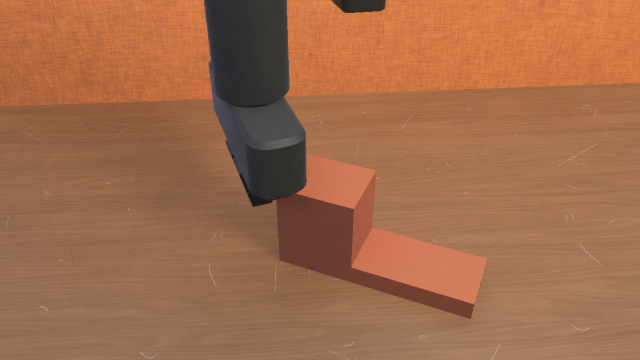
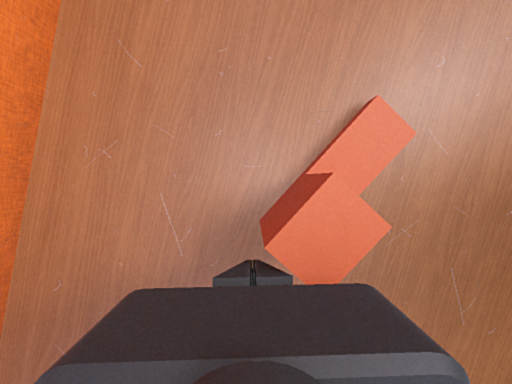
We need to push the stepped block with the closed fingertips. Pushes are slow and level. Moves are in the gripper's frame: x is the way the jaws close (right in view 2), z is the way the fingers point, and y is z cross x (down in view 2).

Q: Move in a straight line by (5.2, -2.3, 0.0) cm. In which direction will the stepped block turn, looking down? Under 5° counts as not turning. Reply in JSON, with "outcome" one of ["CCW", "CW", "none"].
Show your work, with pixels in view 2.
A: The push goes from (252, 268) to (318, 239).
In view 2, it goes mostly right.
The center of mass is at (322, 203).
The push's line passes below the center of mass.
Pushing right, below the center of mass, turns it counterclockwise.
Answer: {"outcome": "CCW"}
